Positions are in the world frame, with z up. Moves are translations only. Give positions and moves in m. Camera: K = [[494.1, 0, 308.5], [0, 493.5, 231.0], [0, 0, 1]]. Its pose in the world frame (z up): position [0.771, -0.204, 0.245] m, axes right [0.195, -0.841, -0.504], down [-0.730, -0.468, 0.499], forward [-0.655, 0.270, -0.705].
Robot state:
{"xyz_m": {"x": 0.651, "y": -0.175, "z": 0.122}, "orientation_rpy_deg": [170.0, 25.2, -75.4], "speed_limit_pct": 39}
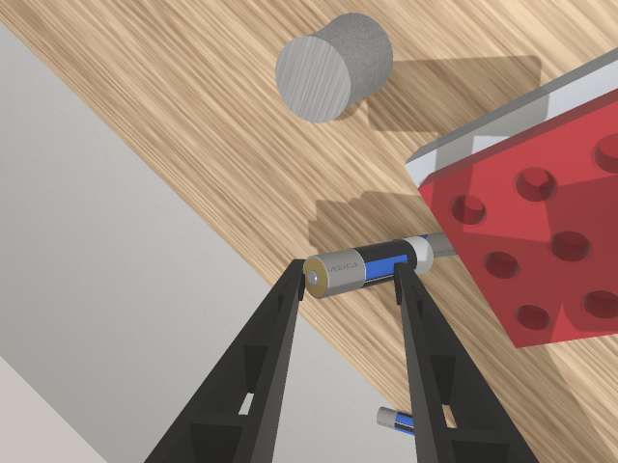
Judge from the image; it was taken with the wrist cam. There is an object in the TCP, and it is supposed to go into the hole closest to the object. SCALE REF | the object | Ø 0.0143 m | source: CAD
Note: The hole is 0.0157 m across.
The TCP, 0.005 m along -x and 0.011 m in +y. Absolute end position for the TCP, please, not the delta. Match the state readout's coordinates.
{"x": 0.646, "y": -0.164, "z": 0.122}
